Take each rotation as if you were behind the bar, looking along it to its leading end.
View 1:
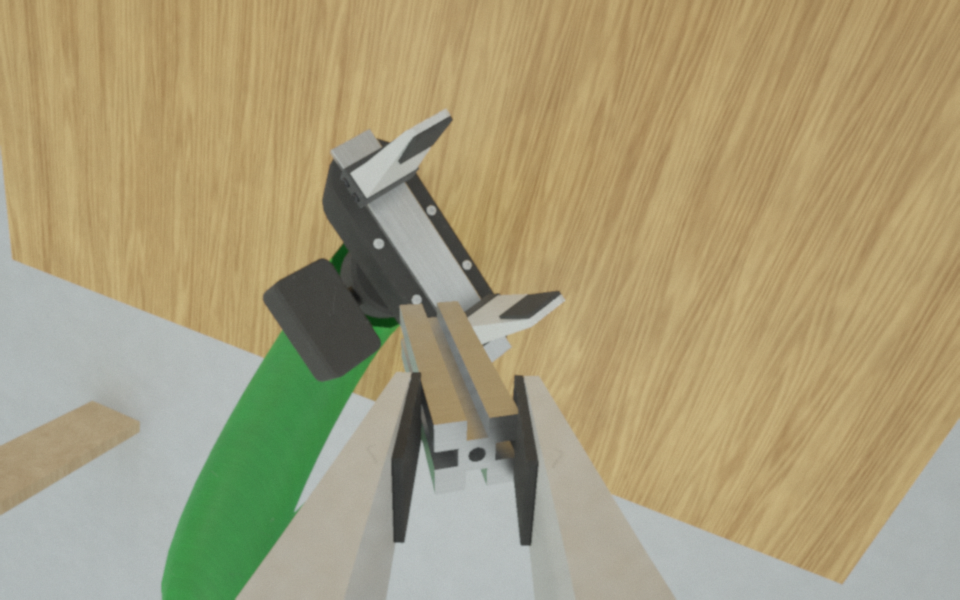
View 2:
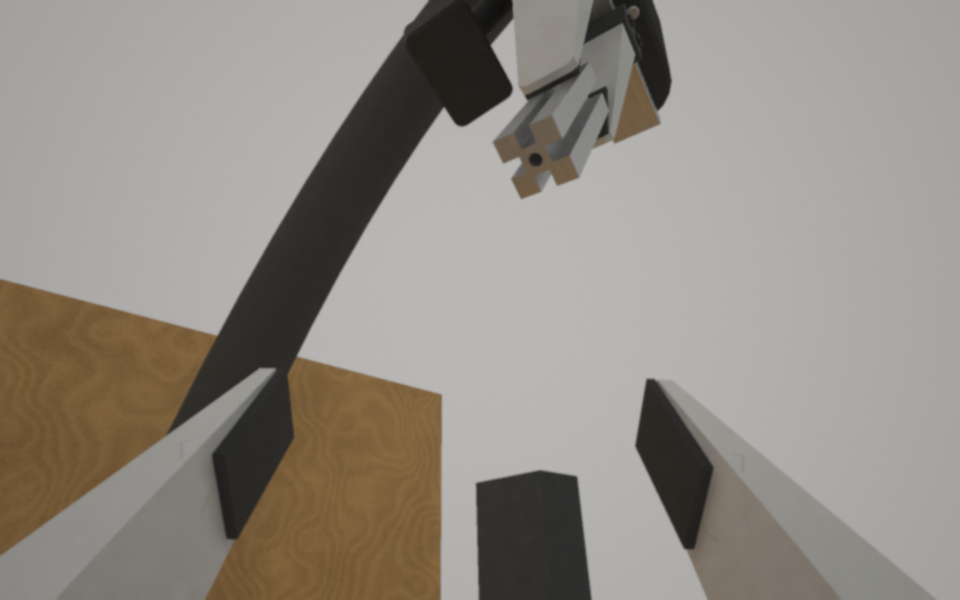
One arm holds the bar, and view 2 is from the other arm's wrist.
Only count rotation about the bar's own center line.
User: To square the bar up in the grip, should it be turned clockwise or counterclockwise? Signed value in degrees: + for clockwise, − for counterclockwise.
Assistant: 1
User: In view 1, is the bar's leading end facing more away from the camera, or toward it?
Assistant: Away
